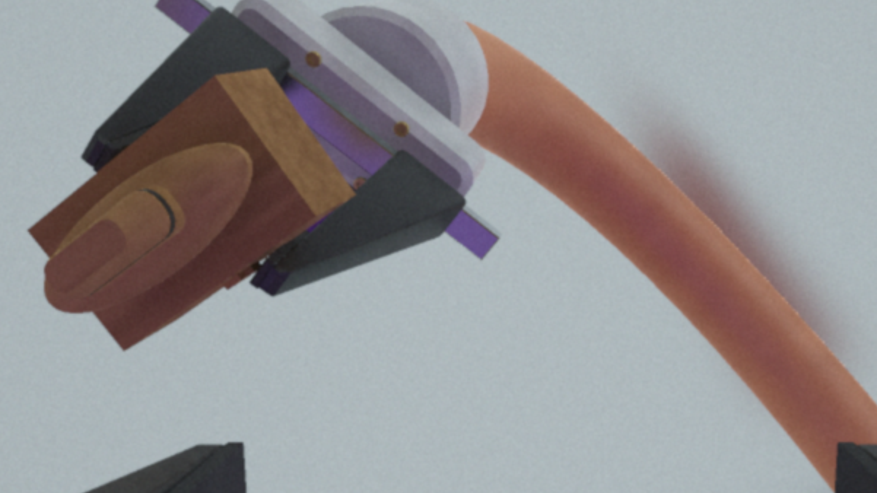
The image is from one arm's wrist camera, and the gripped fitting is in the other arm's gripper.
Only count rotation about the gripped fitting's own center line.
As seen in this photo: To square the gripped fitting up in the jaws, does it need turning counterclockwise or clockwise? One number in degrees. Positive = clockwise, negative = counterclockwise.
-17
